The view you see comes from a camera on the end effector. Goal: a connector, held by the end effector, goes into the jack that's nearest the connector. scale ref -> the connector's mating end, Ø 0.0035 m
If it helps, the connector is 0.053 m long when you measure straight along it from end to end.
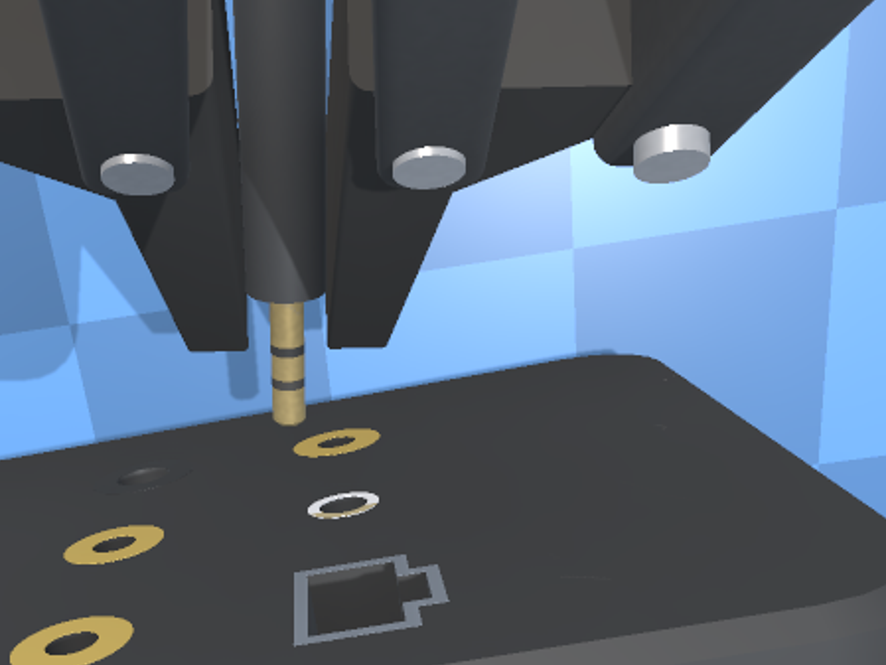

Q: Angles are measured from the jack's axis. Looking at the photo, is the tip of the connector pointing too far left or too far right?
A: It's pointing too far left.
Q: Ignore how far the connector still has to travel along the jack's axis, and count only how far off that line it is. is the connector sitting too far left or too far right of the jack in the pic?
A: too far left
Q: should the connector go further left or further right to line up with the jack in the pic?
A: further right
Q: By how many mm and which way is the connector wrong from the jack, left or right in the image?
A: 4.6 mm left
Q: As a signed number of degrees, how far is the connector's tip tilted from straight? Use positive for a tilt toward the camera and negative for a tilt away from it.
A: -11°
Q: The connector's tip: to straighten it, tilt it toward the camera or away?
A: Toward, by 11°.
